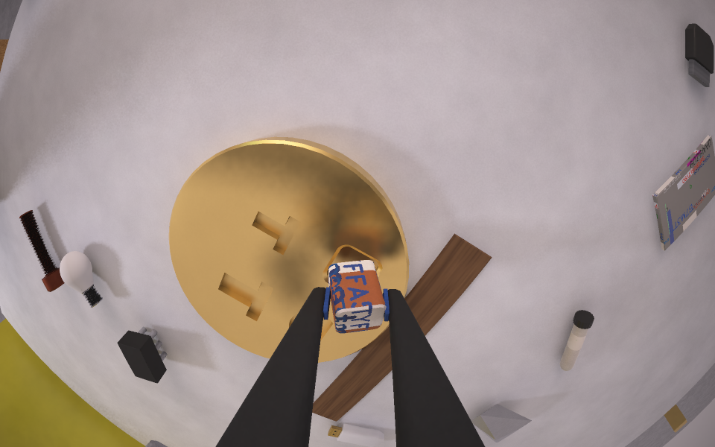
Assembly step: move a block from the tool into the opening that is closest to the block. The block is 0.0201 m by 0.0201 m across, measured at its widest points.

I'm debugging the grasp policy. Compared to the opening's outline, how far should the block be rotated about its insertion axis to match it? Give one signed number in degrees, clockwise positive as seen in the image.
28°
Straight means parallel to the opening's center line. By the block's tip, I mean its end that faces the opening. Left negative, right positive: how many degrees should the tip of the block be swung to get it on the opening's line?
16°
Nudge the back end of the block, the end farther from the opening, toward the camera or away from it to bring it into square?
Toward the camera
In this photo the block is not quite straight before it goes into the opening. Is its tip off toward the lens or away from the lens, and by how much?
Toward the lens, 21°
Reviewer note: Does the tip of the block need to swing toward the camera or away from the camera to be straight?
The tip needs to swing 21° away from the camera.
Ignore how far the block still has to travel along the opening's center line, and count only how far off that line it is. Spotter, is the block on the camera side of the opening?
Yes
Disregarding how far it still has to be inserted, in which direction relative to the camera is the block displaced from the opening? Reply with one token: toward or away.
toward
